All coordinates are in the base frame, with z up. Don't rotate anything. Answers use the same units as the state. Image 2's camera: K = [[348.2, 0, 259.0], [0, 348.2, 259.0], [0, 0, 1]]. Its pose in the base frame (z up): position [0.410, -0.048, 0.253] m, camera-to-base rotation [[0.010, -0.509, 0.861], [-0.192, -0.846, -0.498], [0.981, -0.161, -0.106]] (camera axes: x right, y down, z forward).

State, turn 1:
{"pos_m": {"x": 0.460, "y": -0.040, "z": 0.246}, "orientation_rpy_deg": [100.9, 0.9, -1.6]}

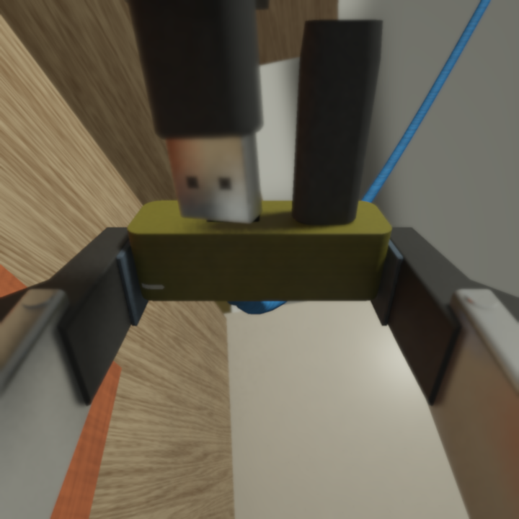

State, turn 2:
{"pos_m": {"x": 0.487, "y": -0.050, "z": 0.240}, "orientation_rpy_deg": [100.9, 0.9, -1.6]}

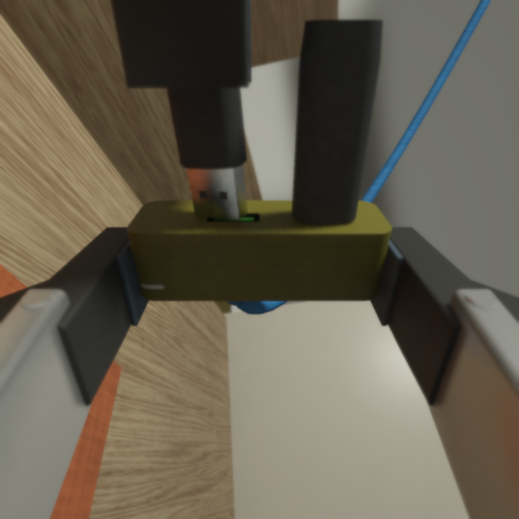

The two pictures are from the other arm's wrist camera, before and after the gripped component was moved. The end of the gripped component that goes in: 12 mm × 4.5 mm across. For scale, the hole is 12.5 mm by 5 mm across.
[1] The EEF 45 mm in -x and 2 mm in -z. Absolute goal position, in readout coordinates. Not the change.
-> {"x": 0.442, "y": -0.050, "z": 0.238}

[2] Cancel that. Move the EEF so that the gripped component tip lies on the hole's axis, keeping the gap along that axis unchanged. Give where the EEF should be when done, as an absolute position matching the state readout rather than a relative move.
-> {"x": 0.487, "y": -0.051, "z": 0.243}

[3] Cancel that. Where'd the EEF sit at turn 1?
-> {"x": 0.460, "y": -0.040, "z": 0.246}
